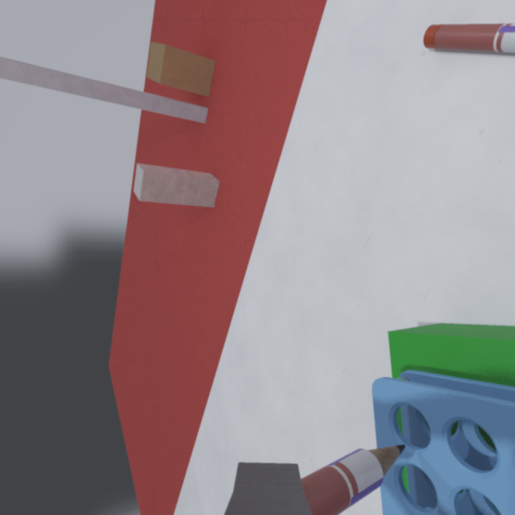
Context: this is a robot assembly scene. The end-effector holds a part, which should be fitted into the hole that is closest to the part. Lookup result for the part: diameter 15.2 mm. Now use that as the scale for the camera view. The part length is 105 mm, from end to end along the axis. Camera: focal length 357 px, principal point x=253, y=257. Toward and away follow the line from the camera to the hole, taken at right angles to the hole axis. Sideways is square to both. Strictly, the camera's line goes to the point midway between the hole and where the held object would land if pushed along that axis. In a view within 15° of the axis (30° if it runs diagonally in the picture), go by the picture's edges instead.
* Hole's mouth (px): x=409, y=427
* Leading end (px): x=404, y=446
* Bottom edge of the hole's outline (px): x=421, y=450
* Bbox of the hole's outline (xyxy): [391, 405, 428, 450]
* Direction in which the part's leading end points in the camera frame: [0.78, 0.02, 0.62]
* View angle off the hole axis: 41°
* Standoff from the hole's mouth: 7 mm
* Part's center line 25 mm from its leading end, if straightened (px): x=367, y=462
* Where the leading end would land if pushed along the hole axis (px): x=413, y=442
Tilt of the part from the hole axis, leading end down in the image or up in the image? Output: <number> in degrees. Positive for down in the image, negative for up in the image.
-4
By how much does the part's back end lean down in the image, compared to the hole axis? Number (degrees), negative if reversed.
4
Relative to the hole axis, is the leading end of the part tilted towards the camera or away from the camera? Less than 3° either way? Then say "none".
Away
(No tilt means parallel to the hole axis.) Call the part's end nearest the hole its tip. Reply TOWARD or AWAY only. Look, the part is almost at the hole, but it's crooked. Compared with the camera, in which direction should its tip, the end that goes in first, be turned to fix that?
TOWARD
